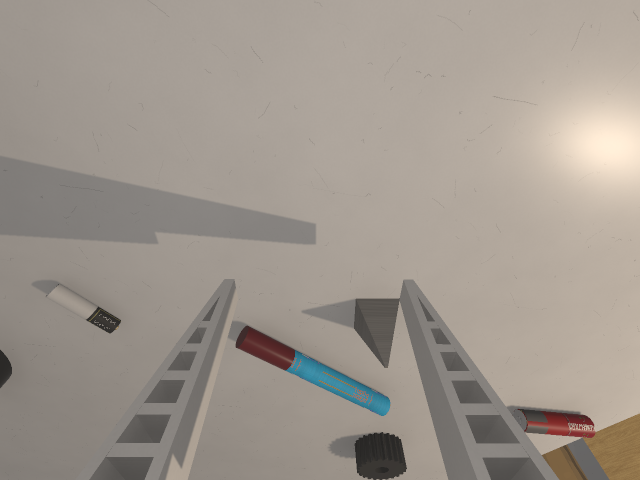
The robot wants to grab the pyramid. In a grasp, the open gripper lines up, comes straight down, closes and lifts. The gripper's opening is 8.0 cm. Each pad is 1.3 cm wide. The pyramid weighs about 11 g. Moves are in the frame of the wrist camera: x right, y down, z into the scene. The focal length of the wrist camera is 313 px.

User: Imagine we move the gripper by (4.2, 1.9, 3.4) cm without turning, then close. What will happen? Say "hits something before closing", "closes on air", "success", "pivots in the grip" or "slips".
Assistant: closes on air

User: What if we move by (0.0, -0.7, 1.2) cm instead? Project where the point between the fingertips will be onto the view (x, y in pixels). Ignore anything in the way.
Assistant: (318, 272)

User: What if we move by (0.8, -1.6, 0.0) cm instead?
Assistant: (336, 256)

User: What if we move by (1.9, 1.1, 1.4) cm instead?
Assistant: (354, 306)

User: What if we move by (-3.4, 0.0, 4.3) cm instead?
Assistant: (265, 278)

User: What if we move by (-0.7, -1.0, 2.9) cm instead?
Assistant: (306, 263)
